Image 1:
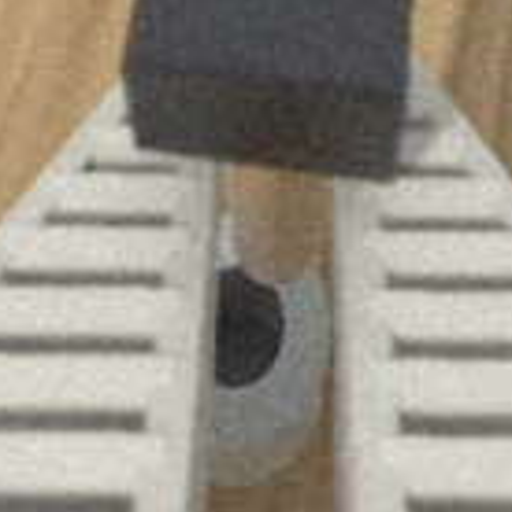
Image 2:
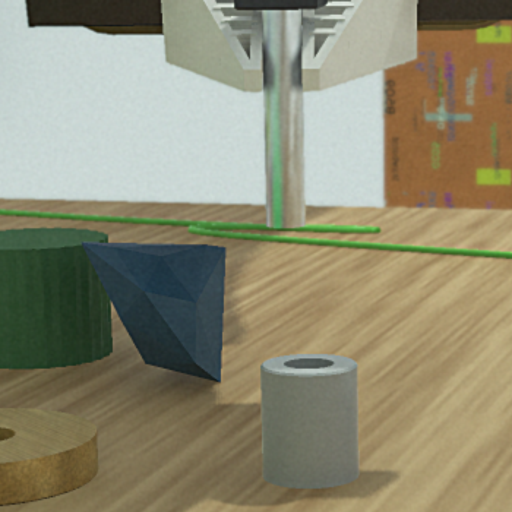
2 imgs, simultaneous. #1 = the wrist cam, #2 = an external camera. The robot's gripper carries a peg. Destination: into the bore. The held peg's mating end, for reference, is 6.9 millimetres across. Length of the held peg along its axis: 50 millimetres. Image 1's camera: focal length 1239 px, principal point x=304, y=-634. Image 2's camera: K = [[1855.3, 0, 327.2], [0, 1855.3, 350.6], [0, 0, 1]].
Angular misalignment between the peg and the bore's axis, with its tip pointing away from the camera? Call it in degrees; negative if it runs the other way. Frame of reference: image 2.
1
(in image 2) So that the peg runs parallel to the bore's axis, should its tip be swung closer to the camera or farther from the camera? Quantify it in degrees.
Closer, 1°
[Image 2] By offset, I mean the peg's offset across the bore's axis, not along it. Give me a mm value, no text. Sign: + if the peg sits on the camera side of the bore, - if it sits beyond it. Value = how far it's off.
0.9
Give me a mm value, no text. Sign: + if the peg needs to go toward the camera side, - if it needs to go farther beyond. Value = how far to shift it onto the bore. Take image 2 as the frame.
-0.9
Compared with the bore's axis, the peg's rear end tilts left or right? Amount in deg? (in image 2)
0°
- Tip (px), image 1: x=276, y=232
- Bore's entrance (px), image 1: x=235, y=324
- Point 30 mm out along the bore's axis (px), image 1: x=229, y=230
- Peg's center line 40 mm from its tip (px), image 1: x=280, y=17
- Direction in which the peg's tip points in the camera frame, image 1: [-0.02, 0.77, 0.64]
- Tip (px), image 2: x=286, y=225
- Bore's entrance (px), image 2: x=308, y=363
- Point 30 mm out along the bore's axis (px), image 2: x=306, y=196
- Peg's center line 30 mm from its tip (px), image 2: x=282, y=52
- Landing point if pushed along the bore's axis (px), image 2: x=288, y=365
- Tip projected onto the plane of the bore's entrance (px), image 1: x=274, y=311
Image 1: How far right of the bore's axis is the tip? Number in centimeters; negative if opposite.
0.36
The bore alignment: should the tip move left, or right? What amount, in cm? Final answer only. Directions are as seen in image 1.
Left, 0.36 cm
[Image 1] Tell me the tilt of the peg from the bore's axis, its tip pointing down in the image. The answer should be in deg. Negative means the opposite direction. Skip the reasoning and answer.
1
